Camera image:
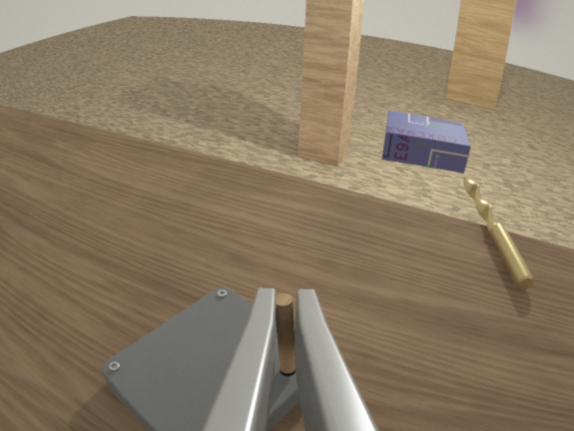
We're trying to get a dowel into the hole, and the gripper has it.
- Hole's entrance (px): x=287, y=369
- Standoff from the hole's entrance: 2.0 mm
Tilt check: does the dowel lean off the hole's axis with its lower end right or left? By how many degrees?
4.7° right
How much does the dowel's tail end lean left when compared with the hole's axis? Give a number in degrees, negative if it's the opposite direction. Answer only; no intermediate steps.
4.7
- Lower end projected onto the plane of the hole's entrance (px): x=287, y=369
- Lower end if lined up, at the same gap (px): x=287, y=366
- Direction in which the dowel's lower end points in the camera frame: [0.04, 0.89, 0.46]
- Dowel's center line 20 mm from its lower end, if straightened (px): x=290, y=334
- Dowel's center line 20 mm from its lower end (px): x=285, y=331
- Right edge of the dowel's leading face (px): x=295, y=367
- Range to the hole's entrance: 16.8 cm
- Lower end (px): x=287, y=366
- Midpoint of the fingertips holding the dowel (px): x=285, y=318
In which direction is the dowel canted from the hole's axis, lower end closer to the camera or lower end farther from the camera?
Closer
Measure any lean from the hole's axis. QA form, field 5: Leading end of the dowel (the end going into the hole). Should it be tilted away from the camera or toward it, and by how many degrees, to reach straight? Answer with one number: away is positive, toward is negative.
3.5°
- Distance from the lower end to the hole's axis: 0.0 mm
